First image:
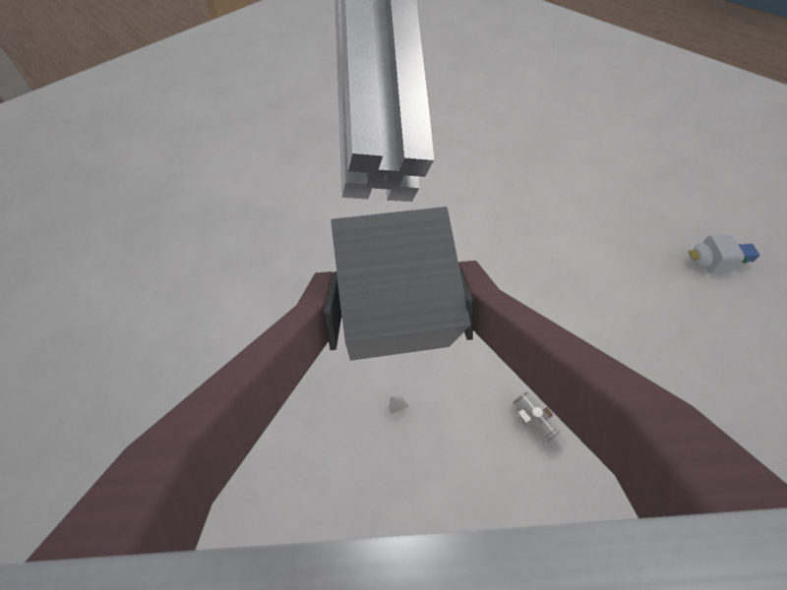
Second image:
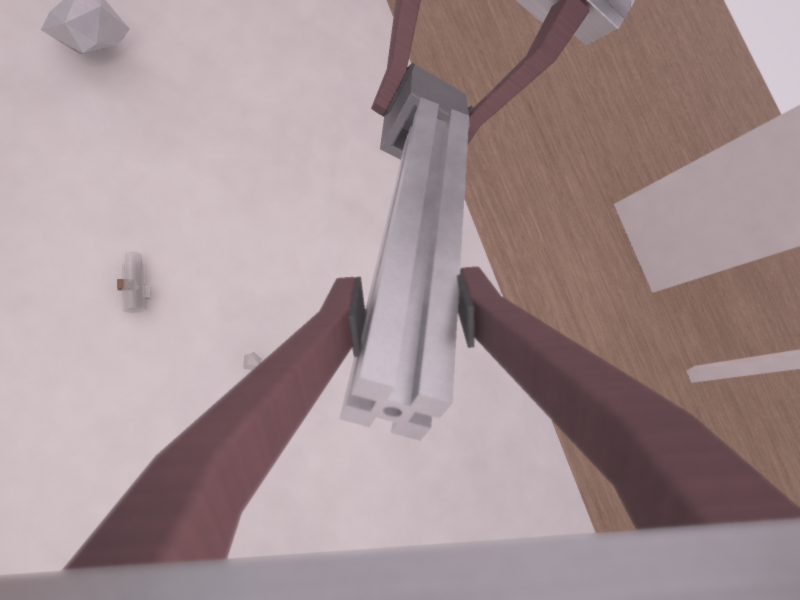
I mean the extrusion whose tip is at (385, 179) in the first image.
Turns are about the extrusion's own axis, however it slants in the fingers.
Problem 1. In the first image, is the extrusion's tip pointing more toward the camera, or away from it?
toward
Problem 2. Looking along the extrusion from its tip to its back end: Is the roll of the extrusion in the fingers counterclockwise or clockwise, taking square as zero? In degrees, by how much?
22° counterclockwise
